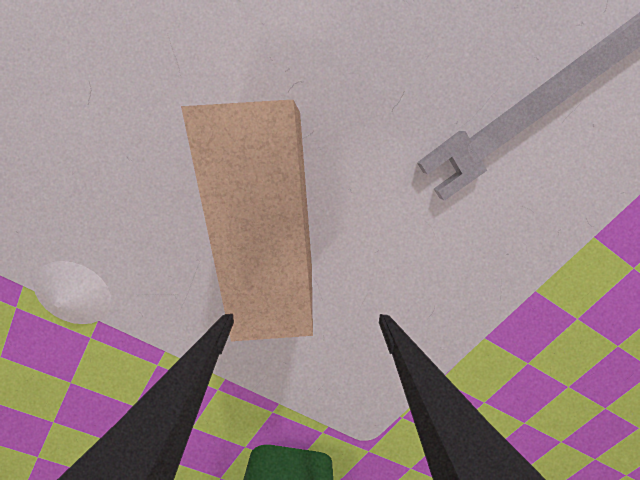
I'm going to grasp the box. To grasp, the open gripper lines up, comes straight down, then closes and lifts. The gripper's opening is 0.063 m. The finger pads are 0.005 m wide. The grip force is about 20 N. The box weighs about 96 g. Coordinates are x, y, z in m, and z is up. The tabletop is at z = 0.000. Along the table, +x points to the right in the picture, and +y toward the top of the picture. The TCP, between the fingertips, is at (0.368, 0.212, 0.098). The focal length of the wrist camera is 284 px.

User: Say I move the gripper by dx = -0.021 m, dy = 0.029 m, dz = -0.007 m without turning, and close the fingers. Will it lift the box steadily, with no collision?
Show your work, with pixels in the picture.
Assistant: Open fingertips: (179, 250) and (331, 251)
Their height above the table: 0.091 m
Way in: clear.
Between the pads: nothing. They close 0.009 m short of it.
Answer: No

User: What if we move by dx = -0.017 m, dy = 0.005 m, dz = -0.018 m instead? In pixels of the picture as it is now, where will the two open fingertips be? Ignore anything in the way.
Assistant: (205, 286) and (336, 287)

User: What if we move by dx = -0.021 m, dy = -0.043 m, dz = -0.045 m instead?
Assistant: (225, 332) and (325, 332)

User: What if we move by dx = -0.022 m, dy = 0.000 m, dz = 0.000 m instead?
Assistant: (181, 318) and (328, 319)

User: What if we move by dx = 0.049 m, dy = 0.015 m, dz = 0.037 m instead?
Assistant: (364, 350) and (570, 349)
